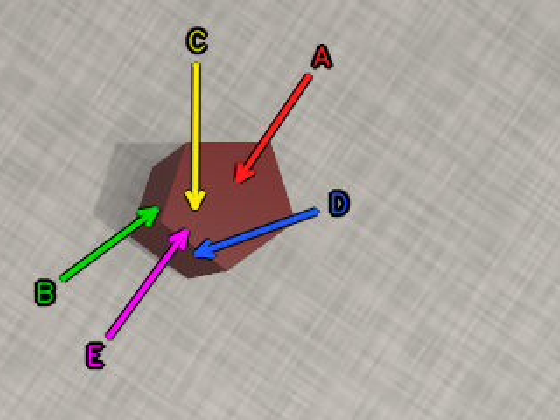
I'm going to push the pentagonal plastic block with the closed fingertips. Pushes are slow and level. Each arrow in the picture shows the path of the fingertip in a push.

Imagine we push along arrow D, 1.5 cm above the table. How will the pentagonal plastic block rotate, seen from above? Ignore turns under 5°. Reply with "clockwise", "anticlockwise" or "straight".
clockwise
